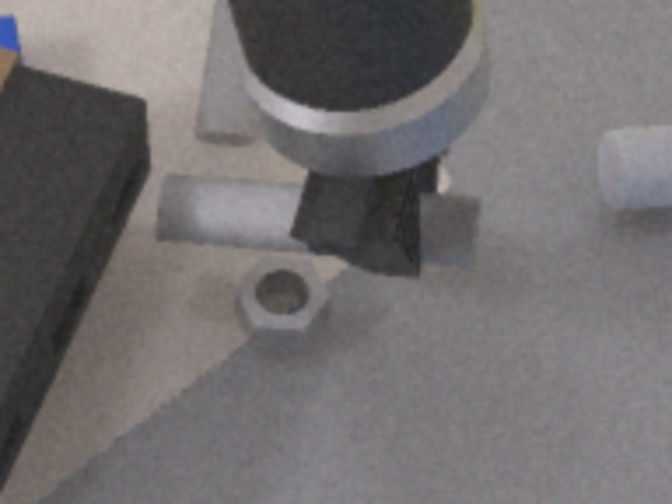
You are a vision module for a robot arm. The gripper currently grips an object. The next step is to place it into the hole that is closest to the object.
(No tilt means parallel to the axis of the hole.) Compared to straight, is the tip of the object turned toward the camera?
No
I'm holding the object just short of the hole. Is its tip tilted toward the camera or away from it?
Away from the camera.
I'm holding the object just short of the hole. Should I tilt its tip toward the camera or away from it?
Toward the camera.
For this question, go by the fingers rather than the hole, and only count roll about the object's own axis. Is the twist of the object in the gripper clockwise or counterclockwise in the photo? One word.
counterclockwise
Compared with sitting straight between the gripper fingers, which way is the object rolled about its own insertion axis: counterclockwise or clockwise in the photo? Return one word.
counterclockwise
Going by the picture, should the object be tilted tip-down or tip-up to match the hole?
tip-up
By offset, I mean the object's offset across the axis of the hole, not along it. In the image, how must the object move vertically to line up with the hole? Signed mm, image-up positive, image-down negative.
+1.9 mm
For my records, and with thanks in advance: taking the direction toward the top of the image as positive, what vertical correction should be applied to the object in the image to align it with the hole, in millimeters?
+1.9 mm
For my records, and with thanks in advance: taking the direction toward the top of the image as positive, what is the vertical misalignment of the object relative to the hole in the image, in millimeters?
-1.9 mm
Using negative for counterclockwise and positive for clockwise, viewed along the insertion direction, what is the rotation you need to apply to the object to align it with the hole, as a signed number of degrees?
+27°
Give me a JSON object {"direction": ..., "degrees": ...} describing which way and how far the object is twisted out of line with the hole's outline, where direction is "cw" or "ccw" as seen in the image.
{"direction": "ccw", "degrees": 27}
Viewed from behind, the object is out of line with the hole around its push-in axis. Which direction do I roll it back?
Clockwise
